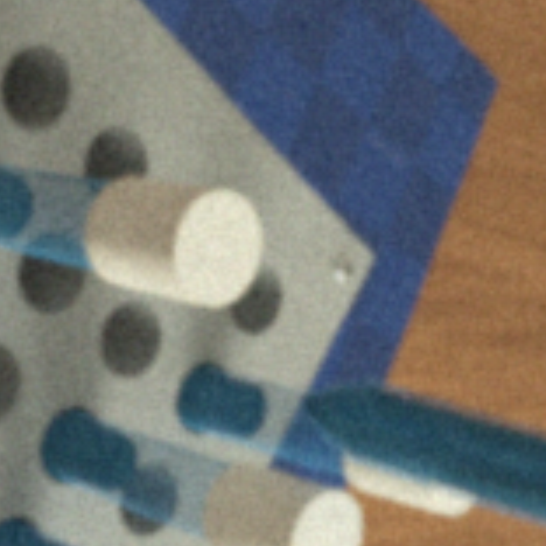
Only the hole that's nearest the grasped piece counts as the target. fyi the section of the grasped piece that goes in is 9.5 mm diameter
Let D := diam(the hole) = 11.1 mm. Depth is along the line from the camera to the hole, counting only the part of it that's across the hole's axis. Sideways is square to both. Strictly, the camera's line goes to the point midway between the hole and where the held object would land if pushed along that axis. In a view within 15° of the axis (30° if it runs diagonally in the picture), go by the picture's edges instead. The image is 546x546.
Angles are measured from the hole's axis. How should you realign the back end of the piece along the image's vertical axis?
Tilt it up
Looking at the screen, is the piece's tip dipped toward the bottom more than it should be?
No
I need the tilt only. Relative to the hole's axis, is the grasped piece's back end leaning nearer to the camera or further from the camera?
further
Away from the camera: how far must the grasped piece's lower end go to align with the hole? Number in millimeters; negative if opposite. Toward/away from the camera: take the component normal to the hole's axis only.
3.6
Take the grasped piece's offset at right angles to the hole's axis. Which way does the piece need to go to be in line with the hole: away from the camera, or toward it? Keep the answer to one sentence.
It needs to go away from the camera.
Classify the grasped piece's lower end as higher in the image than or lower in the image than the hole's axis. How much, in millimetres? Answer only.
lower, 1.7 mm
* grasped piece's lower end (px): (305, 401)
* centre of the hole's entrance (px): (131, 339)
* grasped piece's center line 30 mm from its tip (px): (517, 469)
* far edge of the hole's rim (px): (160, 347)
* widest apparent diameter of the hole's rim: 80 px
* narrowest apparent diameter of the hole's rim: 61 px
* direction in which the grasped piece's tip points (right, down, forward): [-0.82, -0.10, 0.57]
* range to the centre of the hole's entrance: 19.2 cm
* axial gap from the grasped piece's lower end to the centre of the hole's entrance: 37.1 mm
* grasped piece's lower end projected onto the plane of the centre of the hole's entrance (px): (109, 345)
